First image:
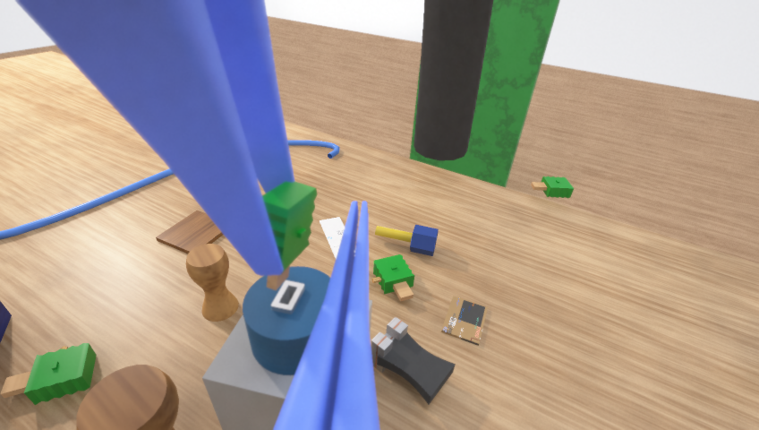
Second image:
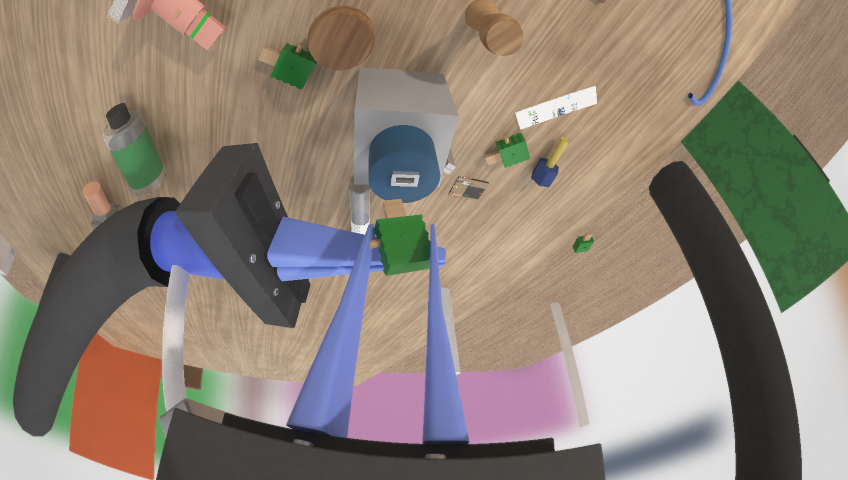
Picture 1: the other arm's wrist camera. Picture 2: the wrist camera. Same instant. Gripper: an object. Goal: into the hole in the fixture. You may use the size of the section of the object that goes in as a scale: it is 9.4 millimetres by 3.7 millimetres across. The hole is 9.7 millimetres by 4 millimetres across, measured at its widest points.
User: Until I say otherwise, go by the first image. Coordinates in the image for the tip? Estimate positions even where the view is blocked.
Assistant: [277, 282]
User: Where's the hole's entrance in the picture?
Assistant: [288, 294]
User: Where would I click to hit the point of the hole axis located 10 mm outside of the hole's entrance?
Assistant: [286, 277]
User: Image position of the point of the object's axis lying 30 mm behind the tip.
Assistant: [286, 210]
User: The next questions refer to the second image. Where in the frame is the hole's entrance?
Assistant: [405, 180]
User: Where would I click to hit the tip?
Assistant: [391, 201]
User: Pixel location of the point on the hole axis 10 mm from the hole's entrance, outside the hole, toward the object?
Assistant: [406, 194]
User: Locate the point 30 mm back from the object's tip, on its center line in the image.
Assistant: [406, 255]
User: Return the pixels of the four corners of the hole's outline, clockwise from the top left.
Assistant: [396, 177], [414, 178], [413, 183], [395, 183]
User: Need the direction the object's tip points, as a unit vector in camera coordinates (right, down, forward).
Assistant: [-0.27, -0.86, 0.43]
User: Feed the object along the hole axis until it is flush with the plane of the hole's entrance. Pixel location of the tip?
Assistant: [390, 180]
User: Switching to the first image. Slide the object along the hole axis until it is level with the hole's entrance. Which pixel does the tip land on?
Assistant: [281, 309]
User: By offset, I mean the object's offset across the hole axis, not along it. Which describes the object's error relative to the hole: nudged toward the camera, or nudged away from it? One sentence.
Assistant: It's nudged toward the camera.
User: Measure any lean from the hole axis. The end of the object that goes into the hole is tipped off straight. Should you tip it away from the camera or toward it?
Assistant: away
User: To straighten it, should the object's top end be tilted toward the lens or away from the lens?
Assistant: Toward the lens, 7 degrees.
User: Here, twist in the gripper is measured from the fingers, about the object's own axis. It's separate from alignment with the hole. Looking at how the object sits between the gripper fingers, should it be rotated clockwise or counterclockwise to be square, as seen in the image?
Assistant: Counterclockwise
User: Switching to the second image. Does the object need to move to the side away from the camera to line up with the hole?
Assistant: Yes
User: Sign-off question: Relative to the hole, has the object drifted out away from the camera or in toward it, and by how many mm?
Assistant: In toward the camera, 0.6 mm
